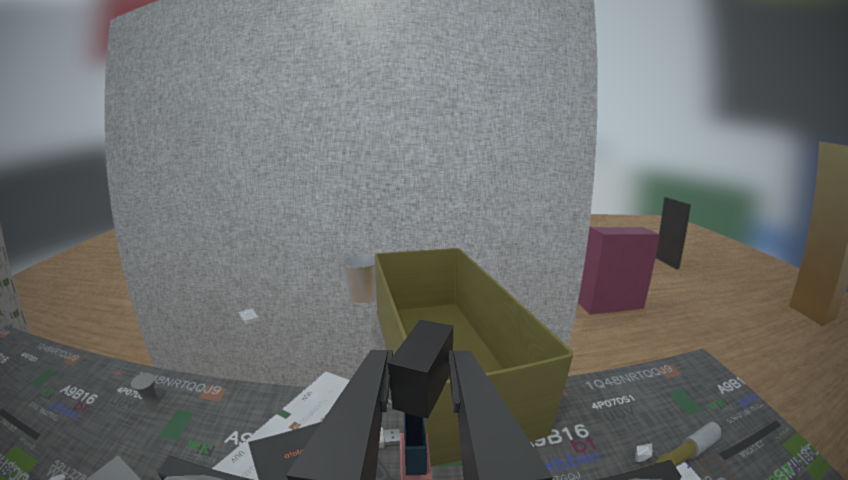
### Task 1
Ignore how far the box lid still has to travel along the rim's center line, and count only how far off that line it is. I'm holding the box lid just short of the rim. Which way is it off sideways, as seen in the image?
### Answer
Right.
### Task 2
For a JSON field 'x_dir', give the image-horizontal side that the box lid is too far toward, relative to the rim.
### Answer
right
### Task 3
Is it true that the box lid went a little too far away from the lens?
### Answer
Yes
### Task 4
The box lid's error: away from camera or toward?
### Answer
Away from the camera.
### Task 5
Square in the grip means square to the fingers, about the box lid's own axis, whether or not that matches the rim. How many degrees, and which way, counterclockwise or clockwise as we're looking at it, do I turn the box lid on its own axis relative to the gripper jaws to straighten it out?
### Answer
21 degrees counterclockwise
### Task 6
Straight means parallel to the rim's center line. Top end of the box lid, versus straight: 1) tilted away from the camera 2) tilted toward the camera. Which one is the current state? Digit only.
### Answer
2
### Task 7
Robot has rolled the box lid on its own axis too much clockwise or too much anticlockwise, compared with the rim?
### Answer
clockwise
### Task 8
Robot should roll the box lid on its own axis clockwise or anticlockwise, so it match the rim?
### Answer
anticlockwise
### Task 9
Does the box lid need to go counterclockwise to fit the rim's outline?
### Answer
Yes
